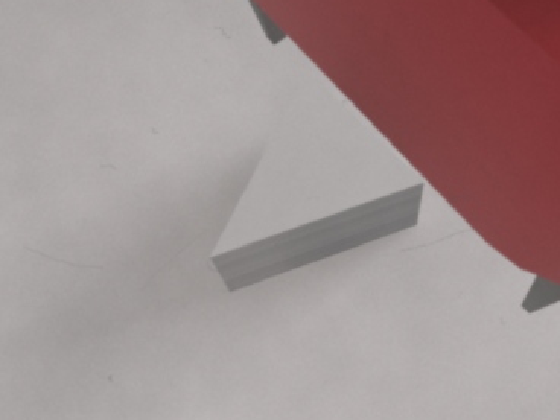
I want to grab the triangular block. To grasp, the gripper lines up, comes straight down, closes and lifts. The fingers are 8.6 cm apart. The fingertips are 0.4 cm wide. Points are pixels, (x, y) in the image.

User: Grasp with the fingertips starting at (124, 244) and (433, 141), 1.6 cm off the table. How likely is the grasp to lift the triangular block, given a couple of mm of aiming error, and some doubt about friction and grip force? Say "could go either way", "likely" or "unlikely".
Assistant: could go either way
